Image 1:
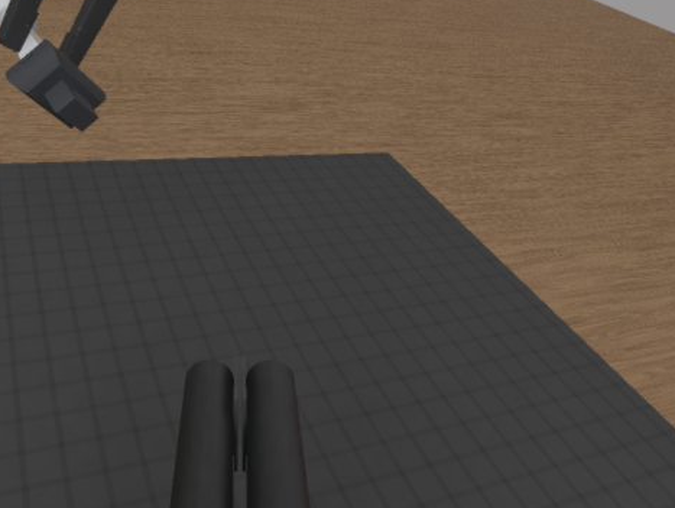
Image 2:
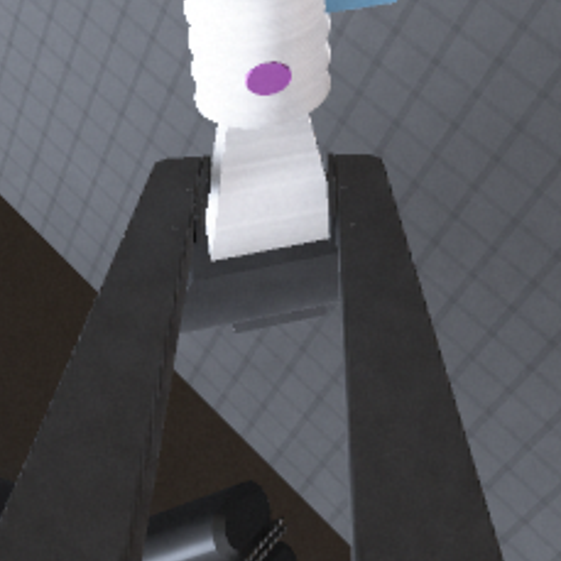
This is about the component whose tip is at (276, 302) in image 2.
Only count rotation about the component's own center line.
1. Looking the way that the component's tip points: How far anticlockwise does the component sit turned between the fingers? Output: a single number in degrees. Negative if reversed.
11
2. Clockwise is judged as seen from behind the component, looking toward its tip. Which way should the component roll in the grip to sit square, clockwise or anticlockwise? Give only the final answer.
clockwise
